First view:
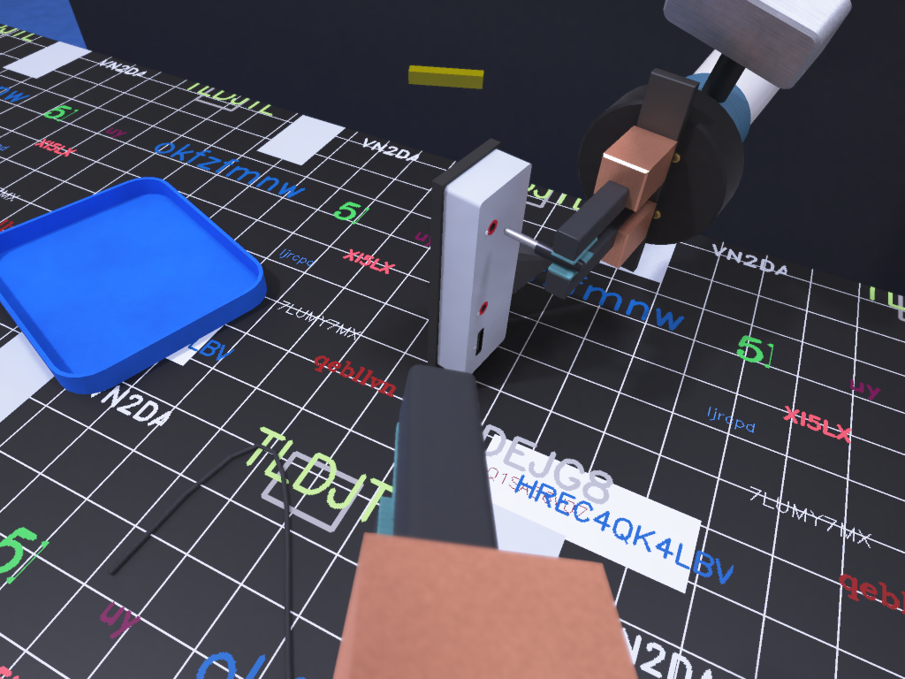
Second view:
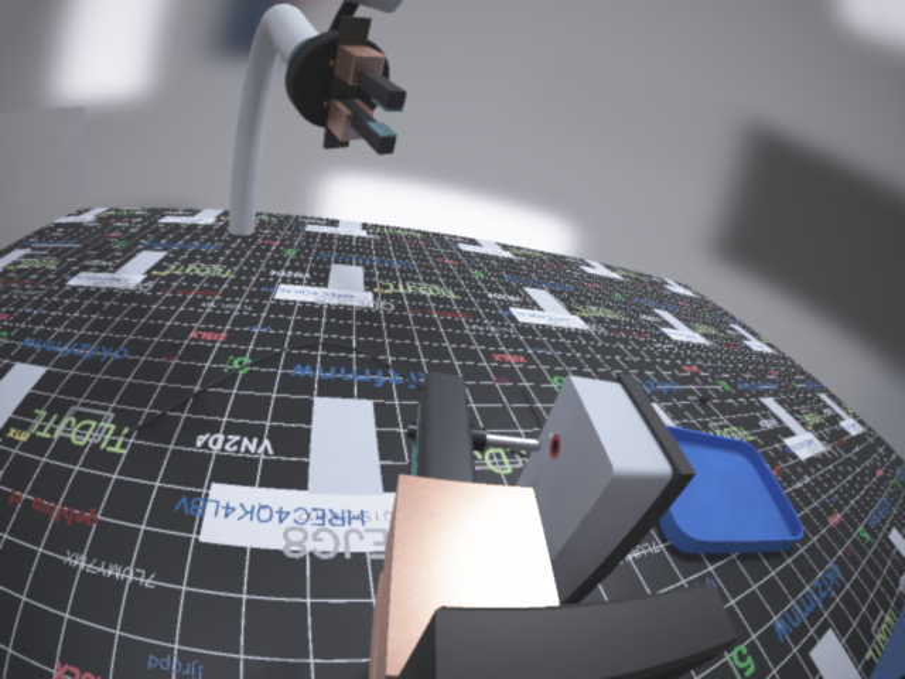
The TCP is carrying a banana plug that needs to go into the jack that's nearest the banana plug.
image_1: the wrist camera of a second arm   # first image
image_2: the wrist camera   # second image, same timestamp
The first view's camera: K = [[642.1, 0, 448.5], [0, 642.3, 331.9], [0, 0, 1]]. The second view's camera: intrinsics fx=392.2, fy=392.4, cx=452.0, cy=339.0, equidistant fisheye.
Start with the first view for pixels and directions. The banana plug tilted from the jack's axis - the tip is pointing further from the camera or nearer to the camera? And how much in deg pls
0 degrees
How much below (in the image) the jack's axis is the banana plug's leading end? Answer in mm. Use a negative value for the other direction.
-1
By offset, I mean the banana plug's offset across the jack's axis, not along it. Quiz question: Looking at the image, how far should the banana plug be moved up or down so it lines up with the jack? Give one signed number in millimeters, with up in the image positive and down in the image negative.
-1 mm
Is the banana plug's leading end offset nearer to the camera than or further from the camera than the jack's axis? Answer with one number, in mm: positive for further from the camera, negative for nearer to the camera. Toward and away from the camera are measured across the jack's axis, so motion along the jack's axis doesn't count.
0
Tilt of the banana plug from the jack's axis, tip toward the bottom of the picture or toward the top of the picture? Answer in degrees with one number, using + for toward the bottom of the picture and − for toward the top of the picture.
0
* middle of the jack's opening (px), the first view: (492, 227)
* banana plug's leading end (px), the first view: (505, 230)
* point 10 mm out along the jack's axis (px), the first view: (510, 236)
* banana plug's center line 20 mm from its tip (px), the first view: (542, 248)
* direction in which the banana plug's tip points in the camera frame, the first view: [-0.80, -0.46, 0.38]
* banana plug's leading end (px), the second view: (539, 446)
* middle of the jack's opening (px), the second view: (555, 446)
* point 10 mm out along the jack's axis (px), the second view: (526, 443)
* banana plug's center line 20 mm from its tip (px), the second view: (476, 439)
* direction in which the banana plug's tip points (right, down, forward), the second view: [0.98, 0.17, 0.14]
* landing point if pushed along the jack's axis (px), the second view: (557, 447)
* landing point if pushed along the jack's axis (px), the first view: (494, 224)
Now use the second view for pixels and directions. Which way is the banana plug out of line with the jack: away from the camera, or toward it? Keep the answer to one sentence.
It is out of line toward the camera.
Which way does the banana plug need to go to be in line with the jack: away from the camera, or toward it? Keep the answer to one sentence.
It needs to go away from the camera.
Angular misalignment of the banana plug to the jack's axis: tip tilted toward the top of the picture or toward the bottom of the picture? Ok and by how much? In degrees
0 degrees
